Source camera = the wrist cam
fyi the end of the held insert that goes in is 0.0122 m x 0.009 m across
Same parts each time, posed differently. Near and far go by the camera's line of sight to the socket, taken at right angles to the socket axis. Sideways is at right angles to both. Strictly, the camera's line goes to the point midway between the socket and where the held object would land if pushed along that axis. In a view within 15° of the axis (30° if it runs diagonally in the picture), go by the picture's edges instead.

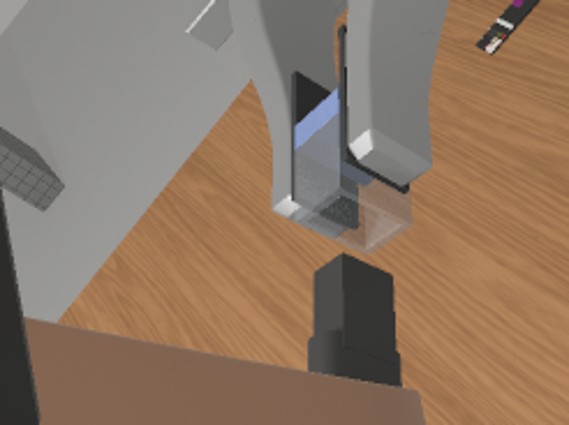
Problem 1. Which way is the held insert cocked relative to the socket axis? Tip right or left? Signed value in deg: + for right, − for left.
0

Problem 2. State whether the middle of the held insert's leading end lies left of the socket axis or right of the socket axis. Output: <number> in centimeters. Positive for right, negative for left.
-0.05

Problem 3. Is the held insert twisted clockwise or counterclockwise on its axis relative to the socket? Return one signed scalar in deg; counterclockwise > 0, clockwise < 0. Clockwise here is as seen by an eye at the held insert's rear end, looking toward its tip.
0

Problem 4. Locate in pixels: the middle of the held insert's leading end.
(353, 272)

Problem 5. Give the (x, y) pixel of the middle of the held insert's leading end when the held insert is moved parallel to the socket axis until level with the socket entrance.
(352, 223)

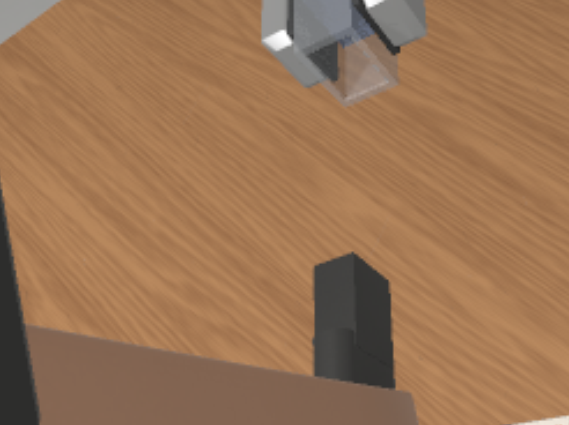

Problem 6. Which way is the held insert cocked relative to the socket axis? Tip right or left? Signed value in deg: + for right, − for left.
0

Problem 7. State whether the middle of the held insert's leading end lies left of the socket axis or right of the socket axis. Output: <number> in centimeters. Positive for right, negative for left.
-0.02

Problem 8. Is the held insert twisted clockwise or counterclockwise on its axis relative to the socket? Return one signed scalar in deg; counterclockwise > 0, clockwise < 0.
0

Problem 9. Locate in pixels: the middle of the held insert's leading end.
(352, 272)

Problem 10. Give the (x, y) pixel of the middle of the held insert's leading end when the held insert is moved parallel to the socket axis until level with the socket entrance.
(347, 68)

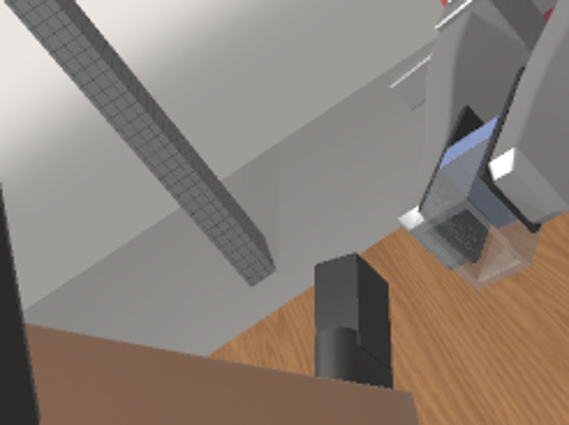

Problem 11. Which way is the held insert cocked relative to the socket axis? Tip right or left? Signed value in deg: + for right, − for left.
-22

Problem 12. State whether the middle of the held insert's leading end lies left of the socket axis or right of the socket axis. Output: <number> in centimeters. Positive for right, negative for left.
-1.86

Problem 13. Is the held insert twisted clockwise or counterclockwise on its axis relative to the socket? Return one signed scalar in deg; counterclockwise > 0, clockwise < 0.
-22

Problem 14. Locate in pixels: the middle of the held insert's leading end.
(352, 272)

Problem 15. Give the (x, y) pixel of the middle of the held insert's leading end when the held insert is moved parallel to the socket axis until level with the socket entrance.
(358, 259)

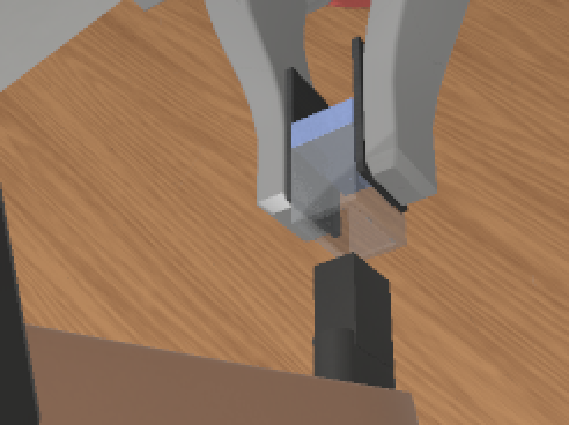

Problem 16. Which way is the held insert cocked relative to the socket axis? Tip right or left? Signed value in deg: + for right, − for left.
0

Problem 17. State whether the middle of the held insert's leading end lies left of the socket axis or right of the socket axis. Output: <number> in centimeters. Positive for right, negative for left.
0.00

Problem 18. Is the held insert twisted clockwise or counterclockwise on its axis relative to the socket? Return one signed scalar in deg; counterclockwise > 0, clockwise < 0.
0

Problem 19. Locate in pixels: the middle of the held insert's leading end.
(352, 272)

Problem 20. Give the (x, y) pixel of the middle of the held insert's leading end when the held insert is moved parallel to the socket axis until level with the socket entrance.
(351, 234)

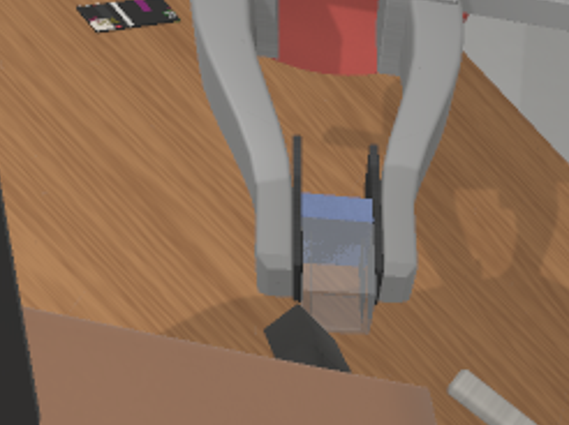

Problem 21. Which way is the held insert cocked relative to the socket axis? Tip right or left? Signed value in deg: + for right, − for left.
-14

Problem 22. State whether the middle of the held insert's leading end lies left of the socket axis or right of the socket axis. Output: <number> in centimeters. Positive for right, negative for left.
-0.80

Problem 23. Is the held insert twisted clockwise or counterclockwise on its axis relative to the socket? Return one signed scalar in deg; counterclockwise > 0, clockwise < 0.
36

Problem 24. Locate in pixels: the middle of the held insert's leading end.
(299, 333)

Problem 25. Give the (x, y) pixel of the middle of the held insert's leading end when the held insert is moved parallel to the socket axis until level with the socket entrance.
(298, 312)

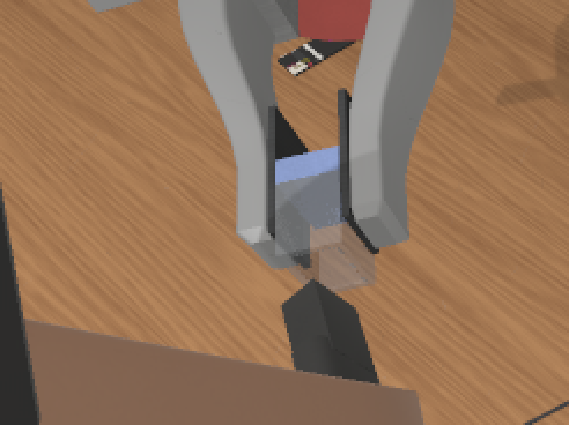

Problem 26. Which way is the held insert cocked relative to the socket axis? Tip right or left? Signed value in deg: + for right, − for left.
-10

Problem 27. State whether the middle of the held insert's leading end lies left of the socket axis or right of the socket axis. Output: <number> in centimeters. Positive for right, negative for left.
-0.19

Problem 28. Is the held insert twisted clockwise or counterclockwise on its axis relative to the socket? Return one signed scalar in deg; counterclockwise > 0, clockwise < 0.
16

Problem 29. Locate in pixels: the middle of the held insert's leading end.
(318, 305)

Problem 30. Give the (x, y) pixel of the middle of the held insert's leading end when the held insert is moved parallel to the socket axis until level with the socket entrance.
(317, 260)

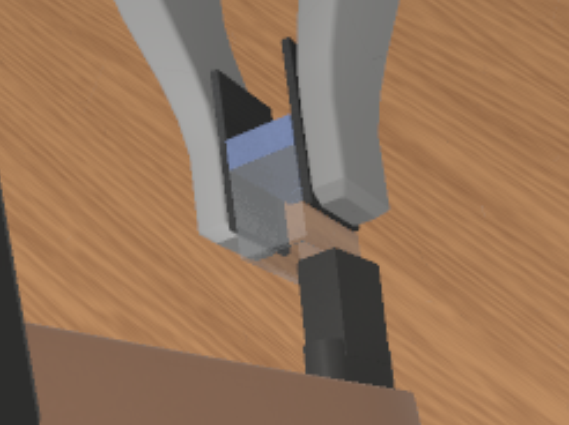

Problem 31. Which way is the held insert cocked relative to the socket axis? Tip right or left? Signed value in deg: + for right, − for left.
2

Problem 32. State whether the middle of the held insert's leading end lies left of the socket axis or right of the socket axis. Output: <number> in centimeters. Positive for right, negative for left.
0.63

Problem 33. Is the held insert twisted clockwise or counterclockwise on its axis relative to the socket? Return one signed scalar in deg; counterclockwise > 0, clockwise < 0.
7

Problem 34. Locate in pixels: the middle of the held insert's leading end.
(338, 261)

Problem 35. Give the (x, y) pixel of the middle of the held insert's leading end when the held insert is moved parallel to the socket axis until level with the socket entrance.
(336, 247)

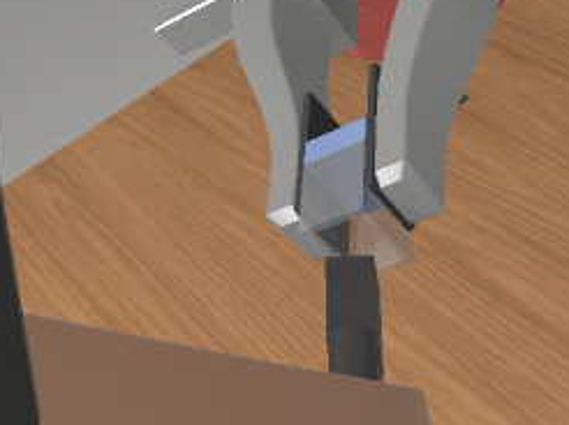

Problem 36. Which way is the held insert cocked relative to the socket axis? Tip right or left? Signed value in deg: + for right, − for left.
-4

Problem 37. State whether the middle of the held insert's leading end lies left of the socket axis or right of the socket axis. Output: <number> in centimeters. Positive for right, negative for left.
-0.05

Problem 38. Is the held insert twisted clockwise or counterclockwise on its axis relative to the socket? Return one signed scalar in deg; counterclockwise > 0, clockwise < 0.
-29

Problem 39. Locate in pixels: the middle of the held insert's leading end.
(353, 272)

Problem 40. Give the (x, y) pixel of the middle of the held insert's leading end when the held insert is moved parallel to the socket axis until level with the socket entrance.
(354, 247)
